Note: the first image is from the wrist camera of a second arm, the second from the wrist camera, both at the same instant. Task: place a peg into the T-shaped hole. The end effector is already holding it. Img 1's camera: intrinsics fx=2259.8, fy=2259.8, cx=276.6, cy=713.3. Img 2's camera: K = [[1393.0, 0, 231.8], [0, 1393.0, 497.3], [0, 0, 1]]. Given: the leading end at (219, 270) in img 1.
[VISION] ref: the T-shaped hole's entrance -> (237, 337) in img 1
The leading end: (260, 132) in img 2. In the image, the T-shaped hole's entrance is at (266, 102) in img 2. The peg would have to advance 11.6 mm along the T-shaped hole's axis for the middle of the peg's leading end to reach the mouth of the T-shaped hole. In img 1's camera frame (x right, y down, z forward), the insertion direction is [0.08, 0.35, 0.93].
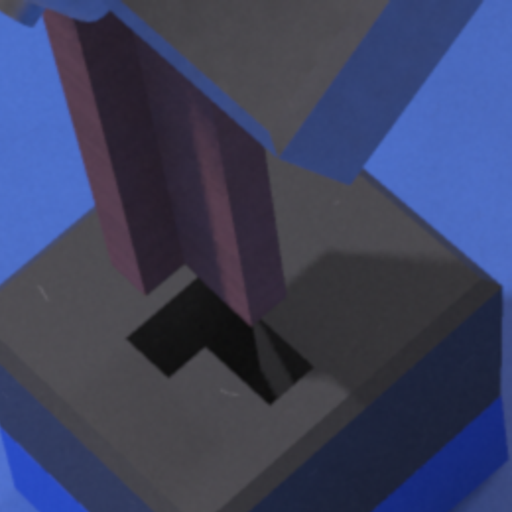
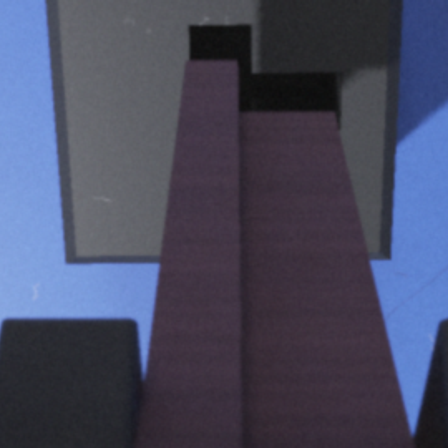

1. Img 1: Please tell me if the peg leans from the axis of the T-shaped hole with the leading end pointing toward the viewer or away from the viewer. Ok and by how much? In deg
0°
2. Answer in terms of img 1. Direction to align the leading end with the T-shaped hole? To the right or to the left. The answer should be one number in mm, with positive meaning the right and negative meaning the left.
0.5
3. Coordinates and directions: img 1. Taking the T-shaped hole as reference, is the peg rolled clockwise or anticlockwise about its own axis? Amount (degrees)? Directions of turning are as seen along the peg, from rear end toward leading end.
1° clockwise
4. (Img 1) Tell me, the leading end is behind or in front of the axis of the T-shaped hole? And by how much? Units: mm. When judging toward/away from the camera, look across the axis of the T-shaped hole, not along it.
0.7 mm behind
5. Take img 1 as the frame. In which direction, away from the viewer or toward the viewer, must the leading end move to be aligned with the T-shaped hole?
Toward
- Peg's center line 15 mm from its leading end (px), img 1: (201, 179)
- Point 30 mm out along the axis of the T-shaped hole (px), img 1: (203, 163)
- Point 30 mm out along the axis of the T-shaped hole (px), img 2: (273, 190)
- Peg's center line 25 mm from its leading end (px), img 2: (265, 214)
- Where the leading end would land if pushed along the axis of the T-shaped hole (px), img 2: (258, 102)
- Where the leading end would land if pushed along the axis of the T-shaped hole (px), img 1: (231, 332)
